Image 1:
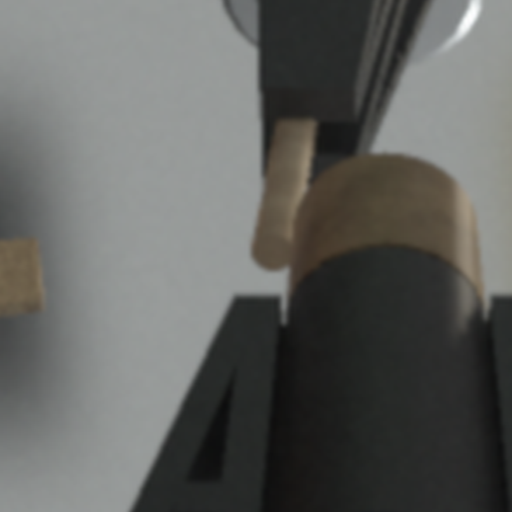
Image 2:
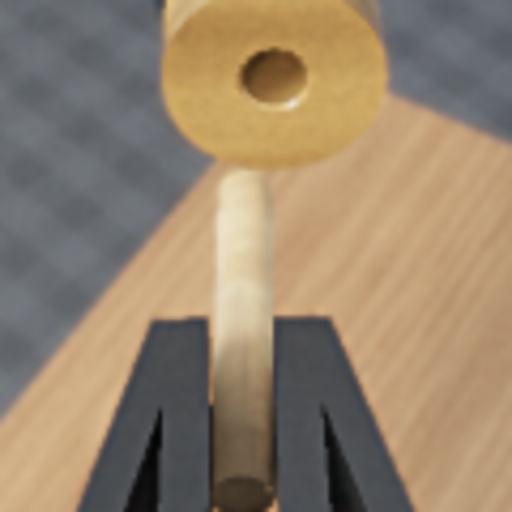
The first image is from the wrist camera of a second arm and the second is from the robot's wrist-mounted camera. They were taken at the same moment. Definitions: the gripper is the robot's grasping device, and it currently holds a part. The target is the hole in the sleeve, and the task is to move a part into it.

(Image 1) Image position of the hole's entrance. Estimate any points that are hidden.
(385, 233)

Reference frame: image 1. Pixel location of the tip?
(272, 252)

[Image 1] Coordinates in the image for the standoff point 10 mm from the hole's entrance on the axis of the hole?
(385, 180)

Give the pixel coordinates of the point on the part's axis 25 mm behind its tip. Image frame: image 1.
(294, 132)

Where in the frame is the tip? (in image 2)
(245, 192)

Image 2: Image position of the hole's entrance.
(274, 80)

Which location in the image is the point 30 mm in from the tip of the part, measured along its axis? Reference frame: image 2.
(242, 449)

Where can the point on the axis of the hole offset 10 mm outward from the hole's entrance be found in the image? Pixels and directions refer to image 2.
(278, 156)

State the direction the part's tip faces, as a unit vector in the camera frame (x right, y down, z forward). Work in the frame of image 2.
[0.00, -0.66, 0.75]

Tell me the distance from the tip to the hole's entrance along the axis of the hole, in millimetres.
0.2 mm

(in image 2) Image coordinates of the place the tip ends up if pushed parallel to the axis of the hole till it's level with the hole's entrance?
(245, 190)

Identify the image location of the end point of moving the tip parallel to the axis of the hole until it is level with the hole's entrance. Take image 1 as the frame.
(272, 254)

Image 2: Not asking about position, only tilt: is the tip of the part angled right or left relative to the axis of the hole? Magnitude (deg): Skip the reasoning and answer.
Right, 1°

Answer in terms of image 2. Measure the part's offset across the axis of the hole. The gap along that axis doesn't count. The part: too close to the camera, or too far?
Too far

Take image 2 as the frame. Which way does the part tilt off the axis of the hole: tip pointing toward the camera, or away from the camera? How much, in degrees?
Away, 2°

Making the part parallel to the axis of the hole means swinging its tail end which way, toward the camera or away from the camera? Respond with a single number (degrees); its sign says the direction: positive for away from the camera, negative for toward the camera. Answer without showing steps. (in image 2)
2

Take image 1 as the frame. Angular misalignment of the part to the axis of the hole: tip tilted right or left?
Left

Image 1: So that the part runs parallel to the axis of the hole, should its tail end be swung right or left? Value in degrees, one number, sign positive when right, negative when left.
-2

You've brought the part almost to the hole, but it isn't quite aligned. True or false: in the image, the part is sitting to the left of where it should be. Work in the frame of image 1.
True

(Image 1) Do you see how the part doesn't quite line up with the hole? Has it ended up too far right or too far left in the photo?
It's ended up too far left.
